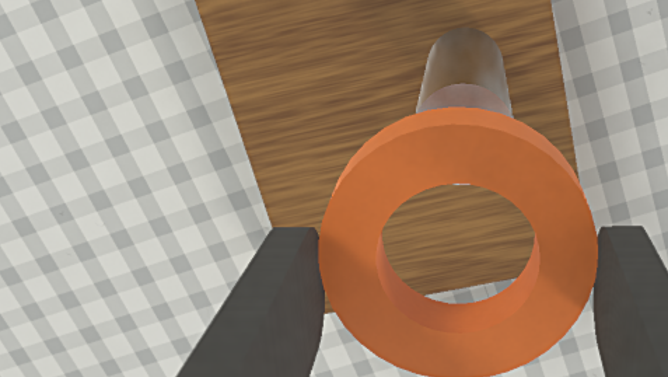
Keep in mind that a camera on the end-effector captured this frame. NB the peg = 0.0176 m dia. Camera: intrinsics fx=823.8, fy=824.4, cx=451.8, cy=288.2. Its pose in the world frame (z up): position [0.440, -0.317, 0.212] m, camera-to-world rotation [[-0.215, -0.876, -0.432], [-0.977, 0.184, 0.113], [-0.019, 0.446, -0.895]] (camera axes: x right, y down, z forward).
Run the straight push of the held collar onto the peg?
Yes. It's lined up and straight, so guide it straight on.
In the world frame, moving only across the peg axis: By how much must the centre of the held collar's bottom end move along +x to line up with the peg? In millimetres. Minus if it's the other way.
0
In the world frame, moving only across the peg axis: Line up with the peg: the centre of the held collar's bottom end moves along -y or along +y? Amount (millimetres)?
0 mm
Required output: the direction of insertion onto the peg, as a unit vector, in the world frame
[0.00, 0.00, -1.00]
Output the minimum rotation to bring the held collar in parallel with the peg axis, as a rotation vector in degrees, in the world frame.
[0, 0, 0]
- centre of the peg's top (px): (463, 135)
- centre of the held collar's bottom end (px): (458, 235)
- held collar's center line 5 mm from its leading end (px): (458, 252)
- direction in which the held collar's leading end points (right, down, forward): [0.01, -0.45, 0.90]
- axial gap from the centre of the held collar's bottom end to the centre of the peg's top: 43 mm
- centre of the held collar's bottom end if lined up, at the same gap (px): (460, 232)
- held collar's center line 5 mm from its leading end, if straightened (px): (457, 252)
